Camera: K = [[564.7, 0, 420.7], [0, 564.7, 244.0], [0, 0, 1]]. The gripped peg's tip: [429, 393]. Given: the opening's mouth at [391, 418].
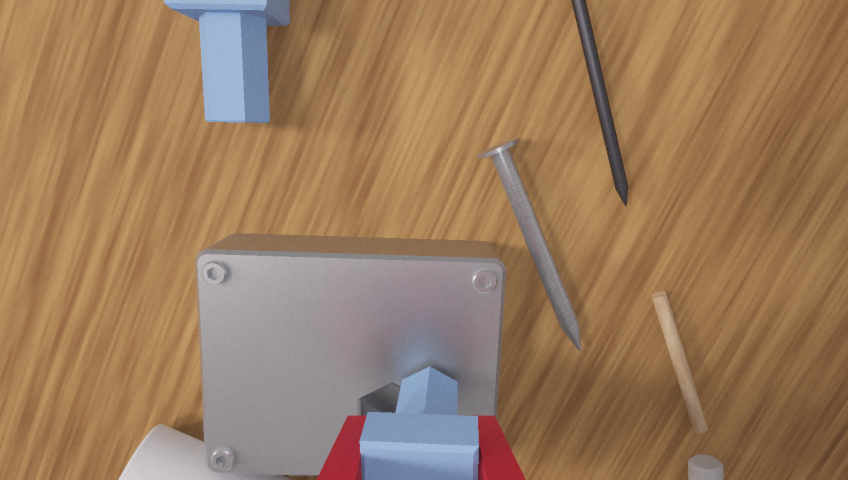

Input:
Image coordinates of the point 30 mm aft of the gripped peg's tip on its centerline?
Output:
[421, 472]

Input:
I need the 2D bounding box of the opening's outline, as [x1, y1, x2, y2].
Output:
[359, 386, 423, 449]

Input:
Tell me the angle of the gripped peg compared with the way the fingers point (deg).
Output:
7°

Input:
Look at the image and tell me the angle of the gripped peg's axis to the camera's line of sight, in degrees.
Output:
32°

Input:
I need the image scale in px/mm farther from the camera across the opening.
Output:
3.5

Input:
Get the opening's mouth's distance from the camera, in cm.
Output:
15.6 cm

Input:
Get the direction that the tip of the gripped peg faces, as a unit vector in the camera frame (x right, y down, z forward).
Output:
[0.07, -0.30, 0.95]

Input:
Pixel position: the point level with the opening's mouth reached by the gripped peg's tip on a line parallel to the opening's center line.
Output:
[429, 392]

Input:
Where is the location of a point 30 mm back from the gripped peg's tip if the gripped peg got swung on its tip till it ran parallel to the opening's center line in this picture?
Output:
[432, 461]

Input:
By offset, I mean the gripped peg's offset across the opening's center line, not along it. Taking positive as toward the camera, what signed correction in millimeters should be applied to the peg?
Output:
-8 mm

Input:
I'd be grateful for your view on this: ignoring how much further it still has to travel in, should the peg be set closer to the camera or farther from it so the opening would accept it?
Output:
farther

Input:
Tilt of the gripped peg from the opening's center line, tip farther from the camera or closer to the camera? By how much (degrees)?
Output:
closer, 6°

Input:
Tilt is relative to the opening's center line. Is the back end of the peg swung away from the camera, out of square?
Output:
Yes

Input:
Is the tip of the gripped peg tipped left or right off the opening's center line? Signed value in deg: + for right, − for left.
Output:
4

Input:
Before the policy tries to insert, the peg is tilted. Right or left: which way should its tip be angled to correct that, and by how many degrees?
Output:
Left, 4 degrees
